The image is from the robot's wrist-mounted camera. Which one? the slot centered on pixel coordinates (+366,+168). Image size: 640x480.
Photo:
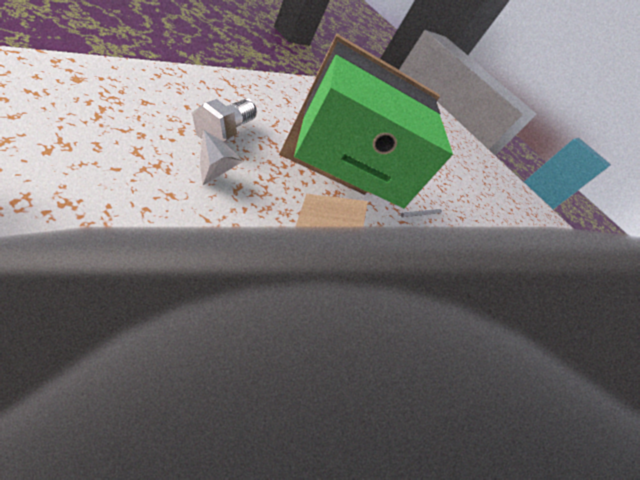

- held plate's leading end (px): (336, 199)
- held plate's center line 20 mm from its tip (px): (330, 224)
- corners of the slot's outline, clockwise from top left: (344, 154), (391, 177), (387, 182), (340, 159)
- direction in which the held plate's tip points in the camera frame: [0.20, -0.75, 0.63]
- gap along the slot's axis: 37.2 mm
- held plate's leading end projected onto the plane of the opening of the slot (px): (339, 165)
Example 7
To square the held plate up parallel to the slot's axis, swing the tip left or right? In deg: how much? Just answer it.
left, 7 degrees
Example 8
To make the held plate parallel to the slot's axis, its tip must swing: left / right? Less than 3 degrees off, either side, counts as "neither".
left
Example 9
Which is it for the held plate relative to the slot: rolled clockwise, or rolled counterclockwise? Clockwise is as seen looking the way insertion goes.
counterclockwise
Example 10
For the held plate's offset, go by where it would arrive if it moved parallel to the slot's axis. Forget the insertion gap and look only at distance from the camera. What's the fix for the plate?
Move it away from the camera.
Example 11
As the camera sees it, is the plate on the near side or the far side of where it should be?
the near side
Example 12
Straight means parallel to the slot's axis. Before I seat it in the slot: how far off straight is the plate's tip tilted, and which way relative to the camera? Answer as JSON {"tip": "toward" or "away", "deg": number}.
{"tip": "toward", "deg": 5}
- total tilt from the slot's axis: 8 degrees
